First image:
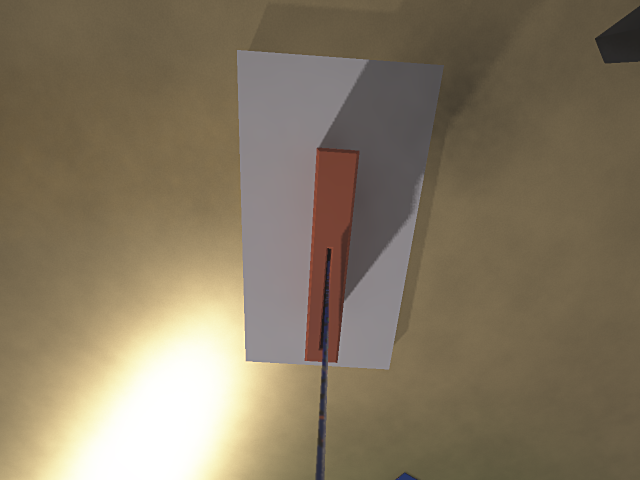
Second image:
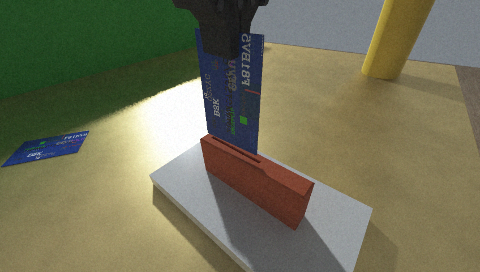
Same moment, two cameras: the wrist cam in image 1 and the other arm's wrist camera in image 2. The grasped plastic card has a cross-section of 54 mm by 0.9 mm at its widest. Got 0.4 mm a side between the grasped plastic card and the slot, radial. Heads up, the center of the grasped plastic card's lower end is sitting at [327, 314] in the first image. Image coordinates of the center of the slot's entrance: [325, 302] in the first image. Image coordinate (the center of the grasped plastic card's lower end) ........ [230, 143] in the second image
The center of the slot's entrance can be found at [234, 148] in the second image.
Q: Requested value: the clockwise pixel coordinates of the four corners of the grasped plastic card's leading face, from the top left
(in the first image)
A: [327, 263], [329, 263], [328, 359], [326, 359]
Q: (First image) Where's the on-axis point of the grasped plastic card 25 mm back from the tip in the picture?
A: [326, 354]
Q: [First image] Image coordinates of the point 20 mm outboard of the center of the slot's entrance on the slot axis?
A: [325, 329]
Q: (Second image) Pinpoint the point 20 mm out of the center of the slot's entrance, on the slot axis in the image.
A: [233, 130]
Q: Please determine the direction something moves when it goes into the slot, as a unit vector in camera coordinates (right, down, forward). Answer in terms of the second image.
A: [0.03, 0.80, 0.61]
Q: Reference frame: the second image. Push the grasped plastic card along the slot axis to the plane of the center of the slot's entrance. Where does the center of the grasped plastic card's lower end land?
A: [230, 148]
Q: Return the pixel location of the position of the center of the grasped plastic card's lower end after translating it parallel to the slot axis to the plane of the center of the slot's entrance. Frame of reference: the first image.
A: [327, 308]
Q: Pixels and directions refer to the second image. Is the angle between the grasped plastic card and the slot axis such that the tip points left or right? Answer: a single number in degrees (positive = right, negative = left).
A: -2
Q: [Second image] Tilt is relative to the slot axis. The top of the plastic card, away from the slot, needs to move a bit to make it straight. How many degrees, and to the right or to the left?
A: 2° to the left
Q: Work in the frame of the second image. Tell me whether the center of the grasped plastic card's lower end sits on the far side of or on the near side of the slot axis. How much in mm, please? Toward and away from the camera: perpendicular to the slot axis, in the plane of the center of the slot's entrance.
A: 1.1 mm to the far side
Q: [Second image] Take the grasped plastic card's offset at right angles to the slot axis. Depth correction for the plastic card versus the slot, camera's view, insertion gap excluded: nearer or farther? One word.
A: nearer
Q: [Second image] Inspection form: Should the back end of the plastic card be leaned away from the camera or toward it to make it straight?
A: The back end should be leaned 2° toward the camera.
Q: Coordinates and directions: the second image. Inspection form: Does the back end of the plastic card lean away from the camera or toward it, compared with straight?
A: The back end leans 2° away from the camera.
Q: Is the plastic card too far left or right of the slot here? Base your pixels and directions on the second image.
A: left
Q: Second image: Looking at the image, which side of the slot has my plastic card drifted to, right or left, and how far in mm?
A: Left, 3.0 mm
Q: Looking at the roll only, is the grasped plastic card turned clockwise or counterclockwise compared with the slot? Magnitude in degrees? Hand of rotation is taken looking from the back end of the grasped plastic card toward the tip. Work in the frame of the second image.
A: 3° counterclockwise
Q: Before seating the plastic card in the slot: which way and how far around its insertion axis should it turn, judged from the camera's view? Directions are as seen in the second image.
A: clockwise 3°
